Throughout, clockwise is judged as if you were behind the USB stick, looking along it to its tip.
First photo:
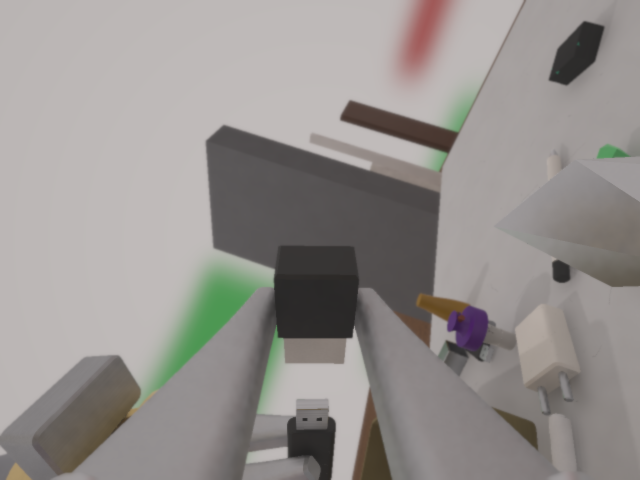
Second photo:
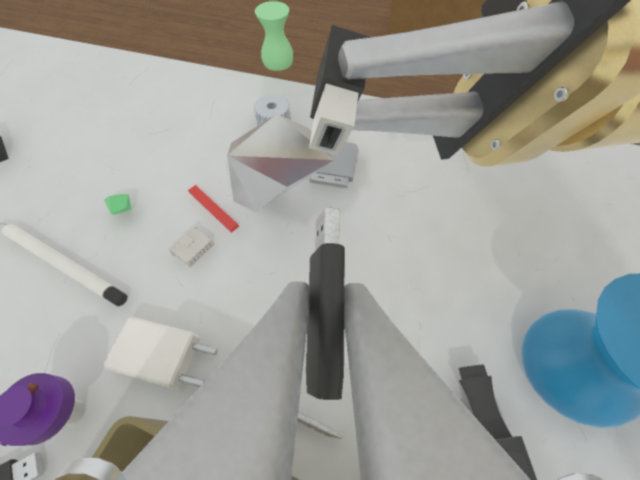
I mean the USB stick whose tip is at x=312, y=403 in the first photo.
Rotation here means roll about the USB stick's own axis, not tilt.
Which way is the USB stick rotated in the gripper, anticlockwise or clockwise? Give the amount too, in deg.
clockwise, 15°
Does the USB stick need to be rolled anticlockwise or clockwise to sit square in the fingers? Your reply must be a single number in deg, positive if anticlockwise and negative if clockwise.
15
